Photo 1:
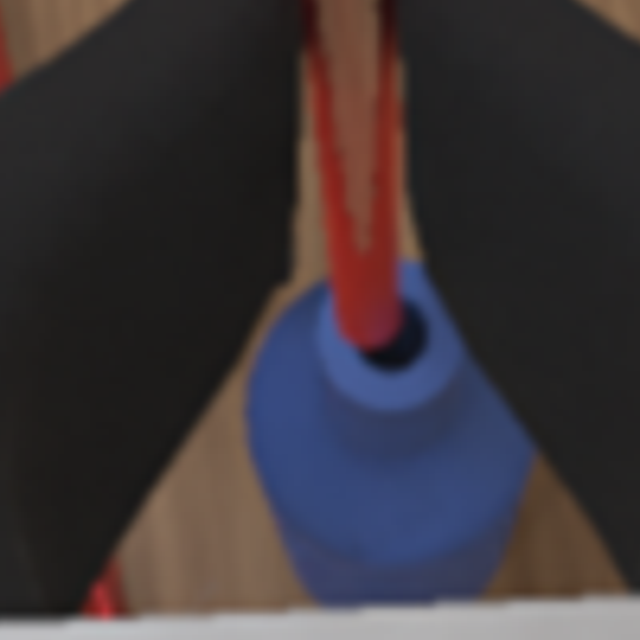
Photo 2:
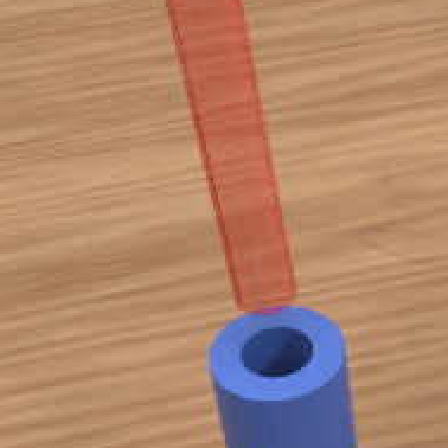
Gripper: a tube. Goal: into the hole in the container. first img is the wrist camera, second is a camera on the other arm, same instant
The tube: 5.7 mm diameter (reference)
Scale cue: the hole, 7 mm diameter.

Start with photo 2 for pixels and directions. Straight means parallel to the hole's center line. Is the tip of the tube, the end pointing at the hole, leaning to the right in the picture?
Yes
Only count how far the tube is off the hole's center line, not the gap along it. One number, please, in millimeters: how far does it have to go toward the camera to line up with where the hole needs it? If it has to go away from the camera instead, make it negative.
-2.0 mm
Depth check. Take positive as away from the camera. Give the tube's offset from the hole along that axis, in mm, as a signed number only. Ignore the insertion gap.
-2.0
